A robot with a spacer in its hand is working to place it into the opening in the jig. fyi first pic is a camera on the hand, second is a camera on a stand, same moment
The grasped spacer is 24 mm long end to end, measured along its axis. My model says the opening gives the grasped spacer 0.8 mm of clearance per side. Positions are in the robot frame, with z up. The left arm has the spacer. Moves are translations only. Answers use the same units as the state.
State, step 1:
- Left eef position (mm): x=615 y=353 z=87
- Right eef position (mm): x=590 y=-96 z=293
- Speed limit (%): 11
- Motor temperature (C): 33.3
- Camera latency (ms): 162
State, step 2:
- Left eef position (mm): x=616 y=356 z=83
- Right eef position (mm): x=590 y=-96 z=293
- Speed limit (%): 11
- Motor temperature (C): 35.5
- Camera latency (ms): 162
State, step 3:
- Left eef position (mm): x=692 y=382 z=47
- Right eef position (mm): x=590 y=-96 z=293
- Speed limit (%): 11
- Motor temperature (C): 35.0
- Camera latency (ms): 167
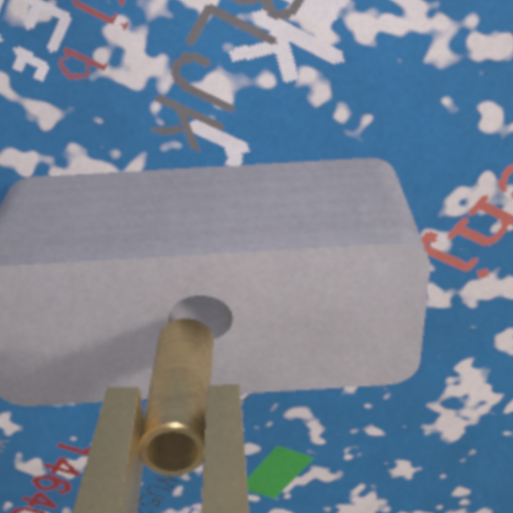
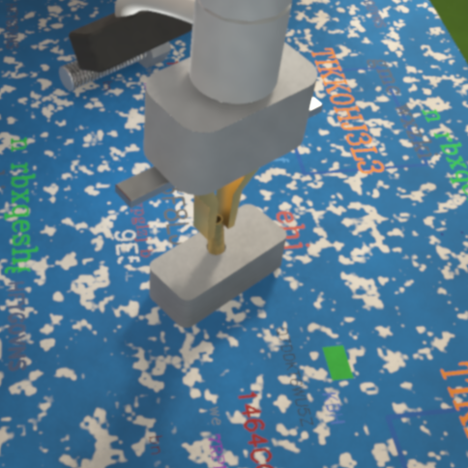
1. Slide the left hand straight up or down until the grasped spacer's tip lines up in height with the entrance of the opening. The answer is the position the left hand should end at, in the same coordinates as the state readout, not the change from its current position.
x=692 y=382 z=45

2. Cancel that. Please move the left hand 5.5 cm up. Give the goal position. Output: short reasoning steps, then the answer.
Now at x=692 y=382 z=47
Move by x=0 y=0 z=55
x: 692 + 0 = 692
y: 382 + 0 = 382
z: 47 + 55 = 102
Answer: x=692 y=382 z=102
